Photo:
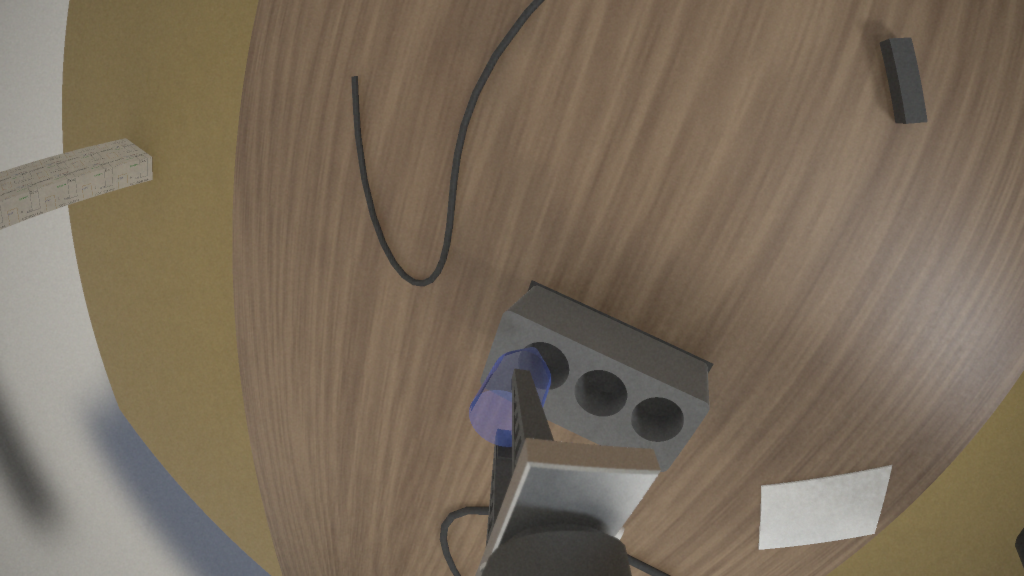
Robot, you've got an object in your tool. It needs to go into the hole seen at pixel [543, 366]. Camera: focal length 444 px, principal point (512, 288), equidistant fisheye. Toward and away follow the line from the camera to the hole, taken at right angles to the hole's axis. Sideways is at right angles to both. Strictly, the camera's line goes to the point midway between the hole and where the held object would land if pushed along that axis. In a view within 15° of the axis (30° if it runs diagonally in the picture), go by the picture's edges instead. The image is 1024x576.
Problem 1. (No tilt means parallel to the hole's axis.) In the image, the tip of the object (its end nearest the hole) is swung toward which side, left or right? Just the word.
left

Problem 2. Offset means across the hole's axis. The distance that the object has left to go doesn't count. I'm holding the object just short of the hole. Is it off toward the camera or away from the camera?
It's off toward the camera.

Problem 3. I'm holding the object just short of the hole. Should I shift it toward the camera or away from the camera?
I should shift it away from the camera.

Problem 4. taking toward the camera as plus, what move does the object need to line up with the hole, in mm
-9.4 mm

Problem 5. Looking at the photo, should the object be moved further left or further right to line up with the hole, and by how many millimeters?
Further right, 7.6 mm

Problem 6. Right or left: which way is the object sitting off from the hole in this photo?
left

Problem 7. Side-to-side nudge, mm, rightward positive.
7.6 mm
